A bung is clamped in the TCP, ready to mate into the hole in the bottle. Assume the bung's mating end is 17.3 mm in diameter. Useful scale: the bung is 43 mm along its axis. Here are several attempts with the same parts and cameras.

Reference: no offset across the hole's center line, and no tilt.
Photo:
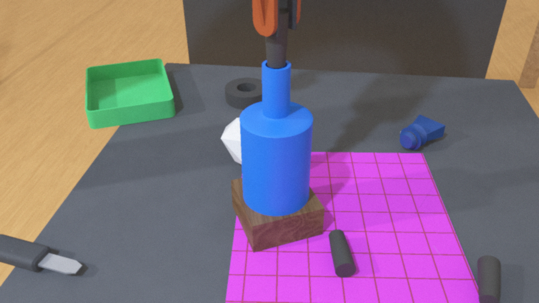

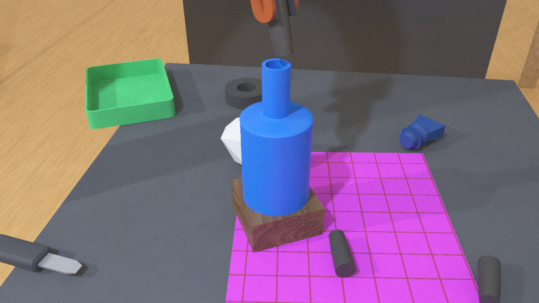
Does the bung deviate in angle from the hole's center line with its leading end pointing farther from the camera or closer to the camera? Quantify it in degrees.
Closer, 15°
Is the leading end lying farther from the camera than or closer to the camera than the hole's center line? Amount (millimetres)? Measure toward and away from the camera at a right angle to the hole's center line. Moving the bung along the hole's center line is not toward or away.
Farther, 2.5 mm

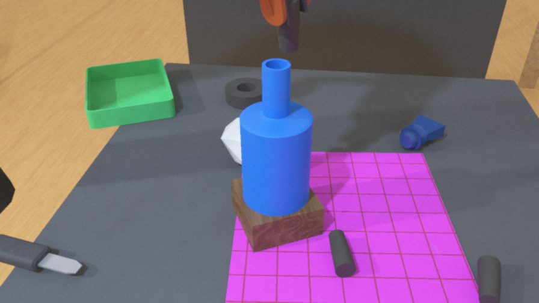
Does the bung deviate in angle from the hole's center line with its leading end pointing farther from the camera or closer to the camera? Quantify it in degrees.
Farther, 14°
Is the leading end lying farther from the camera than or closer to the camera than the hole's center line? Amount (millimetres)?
Closer, 3.5 mm

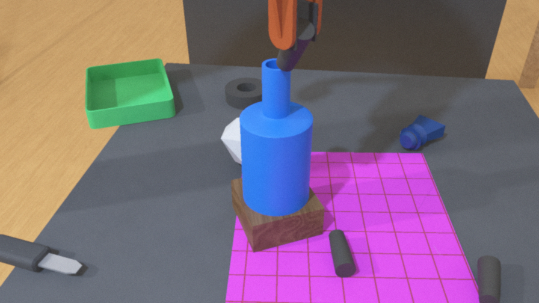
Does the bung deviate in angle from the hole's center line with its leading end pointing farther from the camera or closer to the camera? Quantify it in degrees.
Farther, 31°
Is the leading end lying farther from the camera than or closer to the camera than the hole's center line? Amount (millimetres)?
Closer, 13.8 mm

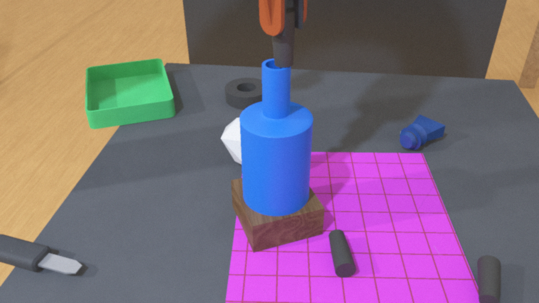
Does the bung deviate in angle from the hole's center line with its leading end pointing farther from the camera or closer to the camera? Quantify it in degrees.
Closer, 1°
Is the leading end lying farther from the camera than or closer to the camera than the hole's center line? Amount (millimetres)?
Closer, 0.1 mm
